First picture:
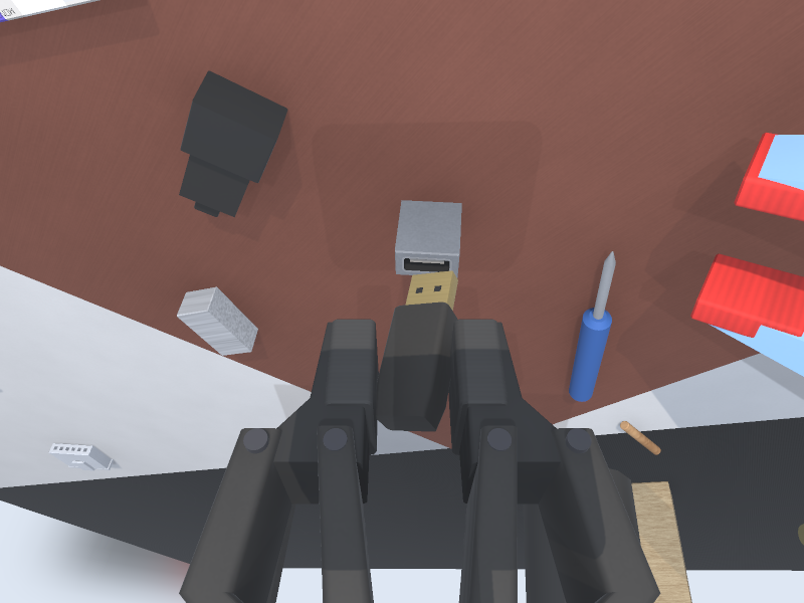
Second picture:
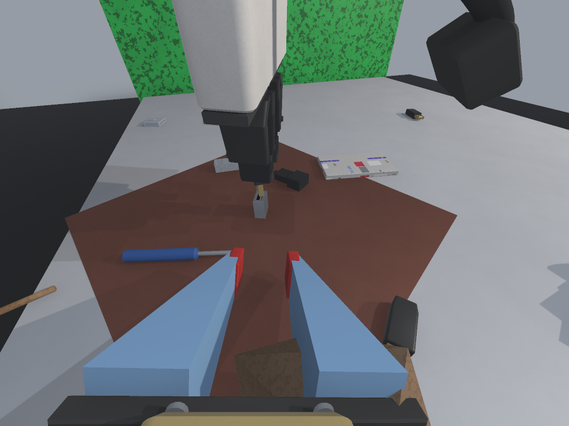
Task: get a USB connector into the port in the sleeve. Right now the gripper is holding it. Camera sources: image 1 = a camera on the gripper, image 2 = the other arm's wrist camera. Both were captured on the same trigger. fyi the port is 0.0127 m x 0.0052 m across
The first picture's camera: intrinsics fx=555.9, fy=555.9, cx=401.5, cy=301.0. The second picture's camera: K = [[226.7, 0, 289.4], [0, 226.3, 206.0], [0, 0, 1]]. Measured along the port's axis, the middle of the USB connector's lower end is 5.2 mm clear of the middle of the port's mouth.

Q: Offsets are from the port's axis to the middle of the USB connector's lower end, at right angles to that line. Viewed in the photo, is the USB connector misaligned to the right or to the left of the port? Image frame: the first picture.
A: Right
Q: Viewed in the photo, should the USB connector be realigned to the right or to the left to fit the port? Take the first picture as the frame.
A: Left
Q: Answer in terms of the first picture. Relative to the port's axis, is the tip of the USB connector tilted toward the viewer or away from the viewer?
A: toward
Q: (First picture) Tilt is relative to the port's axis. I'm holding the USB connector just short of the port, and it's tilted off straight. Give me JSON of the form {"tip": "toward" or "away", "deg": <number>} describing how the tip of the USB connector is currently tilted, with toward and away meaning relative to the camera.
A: {"tip": "toward", "deg": 3}
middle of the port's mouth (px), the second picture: [260, 195]
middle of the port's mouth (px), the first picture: [426, 265]
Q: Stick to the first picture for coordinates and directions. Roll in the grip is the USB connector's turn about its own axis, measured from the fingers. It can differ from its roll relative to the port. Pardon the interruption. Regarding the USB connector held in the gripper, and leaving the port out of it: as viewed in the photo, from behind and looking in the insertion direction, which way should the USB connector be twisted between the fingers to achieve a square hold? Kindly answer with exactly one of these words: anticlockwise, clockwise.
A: clockwise
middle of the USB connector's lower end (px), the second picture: [260, 193]
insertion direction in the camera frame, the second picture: [0.01, 0.77, 0.64]
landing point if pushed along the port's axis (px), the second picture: [261, 197]
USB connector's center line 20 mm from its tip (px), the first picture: [422, 340]
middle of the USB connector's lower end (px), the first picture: [435, 277]
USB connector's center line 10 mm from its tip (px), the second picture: [259, 183]
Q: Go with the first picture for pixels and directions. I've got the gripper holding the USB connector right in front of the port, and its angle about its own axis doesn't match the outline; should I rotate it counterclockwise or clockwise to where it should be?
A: Rotate it 23° clockwise.
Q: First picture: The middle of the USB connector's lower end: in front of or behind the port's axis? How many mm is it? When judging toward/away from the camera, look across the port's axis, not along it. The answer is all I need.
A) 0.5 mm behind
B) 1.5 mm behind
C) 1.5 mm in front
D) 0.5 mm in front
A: C
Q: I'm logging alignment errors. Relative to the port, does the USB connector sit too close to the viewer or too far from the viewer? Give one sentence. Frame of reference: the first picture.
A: It sits too close to the viewer.
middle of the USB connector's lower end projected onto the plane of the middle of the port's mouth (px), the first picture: [436, 262]
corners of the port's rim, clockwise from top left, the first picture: [403, 258], [450, 260], [449, 272], [404, 270]
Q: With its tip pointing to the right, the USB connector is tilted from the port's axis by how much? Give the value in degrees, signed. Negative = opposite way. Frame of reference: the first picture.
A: 6
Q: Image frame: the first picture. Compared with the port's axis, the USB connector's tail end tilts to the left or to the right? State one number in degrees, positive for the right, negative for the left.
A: -6
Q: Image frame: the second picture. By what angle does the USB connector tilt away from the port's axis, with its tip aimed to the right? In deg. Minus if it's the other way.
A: 2
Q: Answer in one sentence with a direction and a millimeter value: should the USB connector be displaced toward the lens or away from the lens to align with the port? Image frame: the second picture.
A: It should be displaced 2.9 mm away from the lens.
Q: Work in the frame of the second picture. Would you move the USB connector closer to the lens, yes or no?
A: No
